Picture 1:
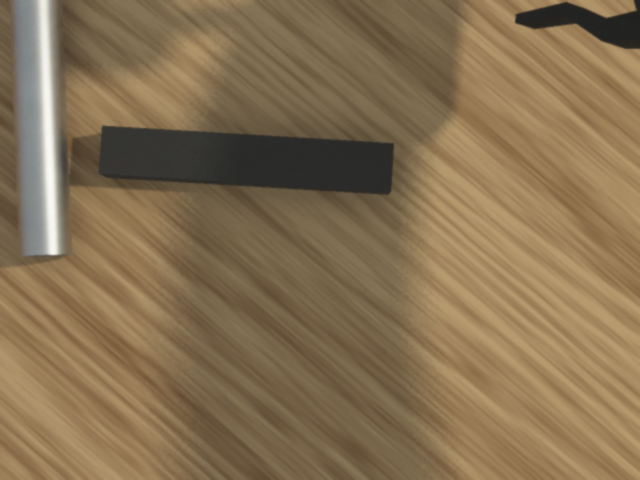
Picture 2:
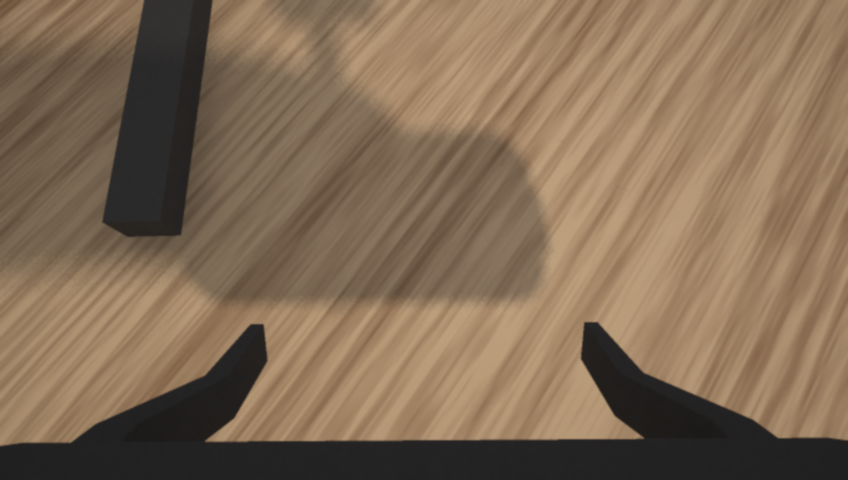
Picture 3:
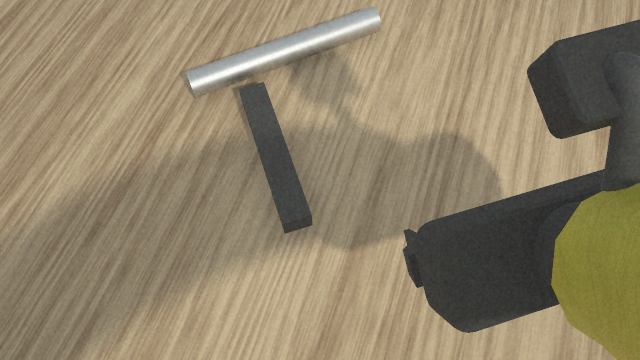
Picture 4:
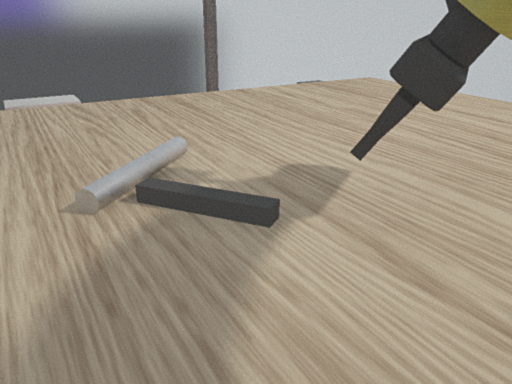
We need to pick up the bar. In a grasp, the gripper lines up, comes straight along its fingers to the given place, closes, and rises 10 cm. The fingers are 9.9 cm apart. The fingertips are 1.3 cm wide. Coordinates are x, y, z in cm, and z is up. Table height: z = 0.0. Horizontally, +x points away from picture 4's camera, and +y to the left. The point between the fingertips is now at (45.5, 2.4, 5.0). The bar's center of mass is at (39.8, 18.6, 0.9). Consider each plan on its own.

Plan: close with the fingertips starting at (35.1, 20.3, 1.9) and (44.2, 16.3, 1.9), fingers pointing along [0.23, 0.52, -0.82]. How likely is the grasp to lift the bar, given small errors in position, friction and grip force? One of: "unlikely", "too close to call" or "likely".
too close to call

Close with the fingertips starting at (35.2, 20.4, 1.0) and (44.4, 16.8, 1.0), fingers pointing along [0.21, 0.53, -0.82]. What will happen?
It's held firmly, and lifts cleanly.

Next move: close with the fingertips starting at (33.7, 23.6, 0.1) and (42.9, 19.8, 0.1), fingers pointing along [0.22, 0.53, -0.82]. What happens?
A finger hits the table on the way in.

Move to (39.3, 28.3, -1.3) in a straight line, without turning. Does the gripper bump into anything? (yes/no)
yes

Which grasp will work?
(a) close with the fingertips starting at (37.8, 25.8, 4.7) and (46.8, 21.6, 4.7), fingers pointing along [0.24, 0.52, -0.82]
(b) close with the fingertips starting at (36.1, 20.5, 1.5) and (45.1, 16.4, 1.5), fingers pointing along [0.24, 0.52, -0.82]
(b)

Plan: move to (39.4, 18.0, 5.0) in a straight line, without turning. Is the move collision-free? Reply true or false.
true

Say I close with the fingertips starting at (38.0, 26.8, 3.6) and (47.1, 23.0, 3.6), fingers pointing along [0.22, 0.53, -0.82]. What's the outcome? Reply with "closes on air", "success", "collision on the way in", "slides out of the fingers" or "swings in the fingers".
closes on air

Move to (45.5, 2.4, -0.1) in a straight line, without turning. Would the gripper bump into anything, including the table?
Yes
